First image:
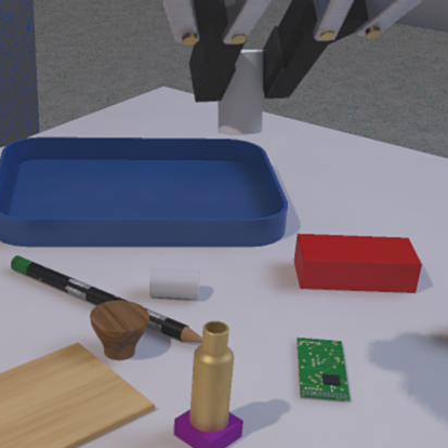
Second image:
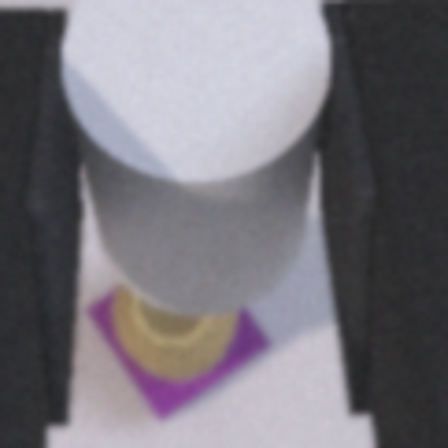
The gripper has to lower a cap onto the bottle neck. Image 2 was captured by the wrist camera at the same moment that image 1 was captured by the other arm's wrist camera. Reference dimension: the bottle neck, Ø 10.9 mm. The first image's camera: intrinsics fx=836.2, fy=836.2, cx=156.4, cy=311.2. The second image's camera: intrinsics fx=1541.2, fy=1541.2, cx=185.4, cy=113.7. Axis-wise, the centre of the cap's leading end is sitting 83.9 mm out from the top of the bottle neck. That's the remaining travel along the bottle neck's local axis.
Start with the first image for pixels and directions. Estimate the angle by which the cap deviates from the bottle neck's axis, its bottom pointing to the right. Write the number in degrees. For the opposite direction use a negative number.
4
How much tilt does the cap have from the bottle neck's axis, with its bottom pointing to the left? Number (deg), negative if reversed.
-4
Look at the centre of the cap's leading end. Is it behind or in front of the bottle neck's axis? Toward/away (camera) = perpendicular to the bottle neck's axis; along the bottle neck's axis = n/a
behind
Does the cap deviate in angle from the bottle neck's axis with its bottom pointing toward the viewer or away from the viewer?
toward
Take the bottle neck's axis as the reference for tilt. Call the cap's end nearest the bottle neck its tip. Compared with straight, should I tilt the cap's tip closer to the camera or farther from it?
Farther from the camera.
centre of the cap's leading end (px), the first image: (239, 131)
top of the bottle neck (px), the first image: (216, 327)
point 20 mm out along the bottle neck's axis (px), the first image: (219, 285)
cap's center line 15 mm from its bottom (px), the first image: (240, 88)
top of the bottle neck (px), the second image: (173, 304)
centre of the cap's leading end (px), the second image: (201, 216)
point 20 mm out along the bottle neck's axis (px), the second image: (170, 291)
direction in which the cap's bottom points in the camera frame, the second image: [0.02, 0.40, 0.92]
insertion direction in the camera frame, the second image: [0.01, 0.19, 0.98]
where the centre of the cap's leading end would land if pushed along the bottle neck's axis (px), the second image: (199, 300)
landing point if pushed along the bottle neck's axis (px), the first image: (223, 326)
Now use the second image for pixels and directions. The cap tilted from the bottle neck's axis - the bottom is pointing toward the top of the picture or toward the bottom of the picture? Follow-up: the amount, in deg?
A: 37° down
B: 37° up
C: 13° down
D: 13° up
C
